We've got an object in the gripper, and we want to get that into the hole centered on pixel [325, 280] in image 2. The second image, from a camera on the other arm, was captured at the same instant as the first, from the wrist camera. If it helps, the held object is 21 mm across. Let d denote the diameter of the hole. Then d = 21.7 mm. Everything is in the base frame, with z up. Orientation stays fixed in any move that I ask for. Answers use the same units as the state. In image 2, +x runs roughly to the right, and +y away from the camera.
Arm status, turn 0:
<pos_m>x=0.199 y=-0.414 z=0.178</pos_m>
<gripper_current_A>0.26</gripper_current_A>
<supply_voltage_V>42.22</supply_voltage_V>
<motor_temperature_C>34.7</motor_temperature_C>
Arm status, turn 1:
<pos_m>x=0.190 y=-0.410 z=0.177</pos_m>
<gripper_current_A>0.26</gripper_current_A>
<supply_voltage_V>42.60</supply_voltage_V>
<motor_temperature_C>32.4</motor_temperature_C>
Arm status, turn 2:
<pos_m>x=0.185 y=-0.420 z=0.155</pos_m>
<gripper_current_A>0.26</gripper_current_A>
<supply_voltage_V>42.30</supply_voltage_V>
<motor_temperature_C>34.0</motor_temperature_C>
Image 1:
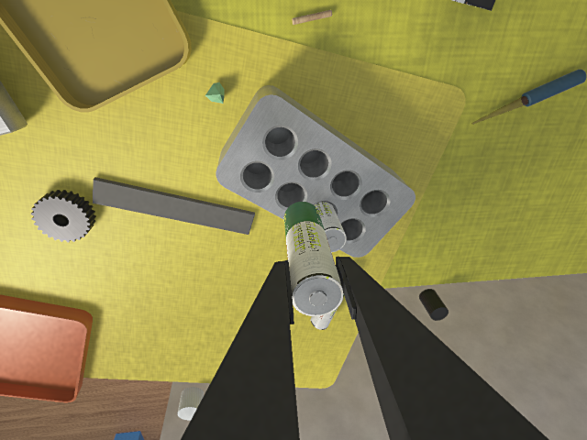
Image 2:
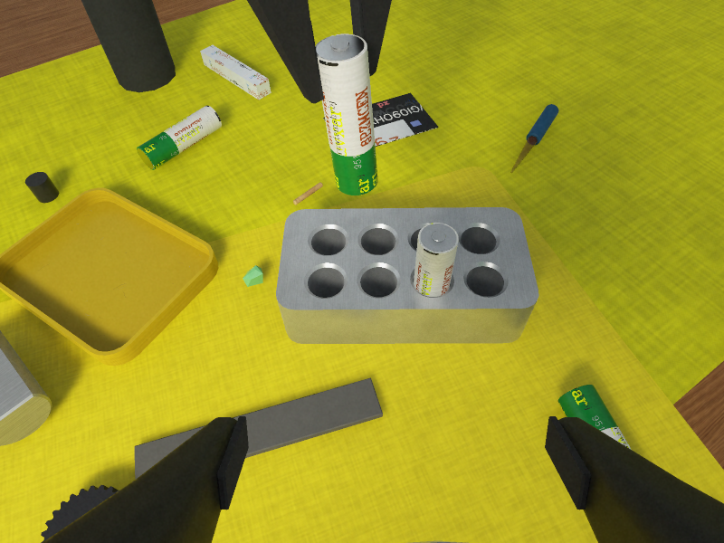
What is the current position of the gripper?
x=0.185 y=-0.420 z=0.155
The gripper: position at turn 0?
x=0.199 y=-0.414 z=0.178
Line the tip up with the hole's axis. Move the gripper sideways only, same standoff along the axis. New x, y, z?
x=0.165 y=-0.435 z=0.155
